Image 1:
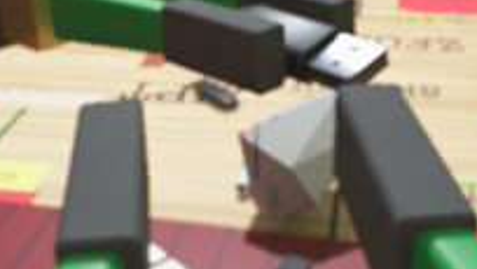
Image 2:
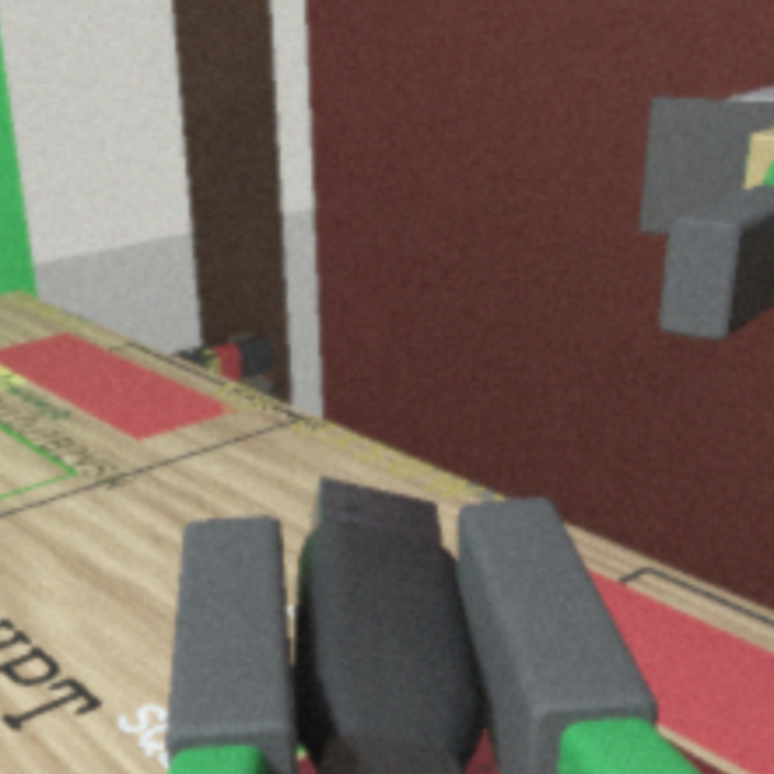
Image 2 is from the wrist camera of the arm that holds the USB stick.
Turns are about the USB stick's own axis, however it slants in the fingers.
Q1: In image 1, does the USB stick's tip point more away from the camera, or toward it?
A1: Toward

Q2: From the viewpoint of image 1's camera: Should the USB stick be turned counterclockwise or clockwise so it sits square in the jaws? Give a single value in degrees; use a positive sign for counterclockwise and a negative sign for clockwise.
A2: -16

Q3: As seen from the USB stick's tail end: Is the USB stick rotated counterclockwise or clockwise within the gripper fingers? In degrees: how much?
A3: Clockwise, 16 deg

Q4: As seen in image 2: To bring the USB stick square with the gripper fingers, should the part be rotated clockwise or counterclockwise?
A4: Counterclockwise

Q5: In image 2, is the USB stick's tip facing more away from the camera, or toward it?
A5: Away
